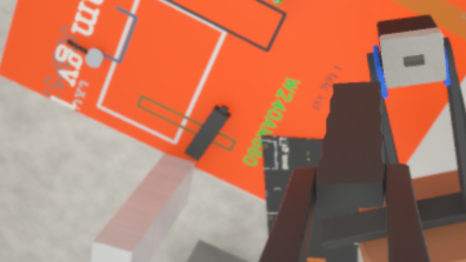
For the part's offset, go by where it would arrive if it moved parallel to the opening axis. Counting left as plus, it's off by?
19.5 mm

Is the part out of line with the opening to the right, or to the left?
left

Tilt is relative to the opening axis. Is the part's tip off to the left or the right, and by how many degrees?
The right, 3°

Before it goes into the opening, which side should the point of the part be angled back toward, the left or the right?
It should be angled back toward the left.

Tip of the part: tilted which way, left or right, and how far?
3° to the right
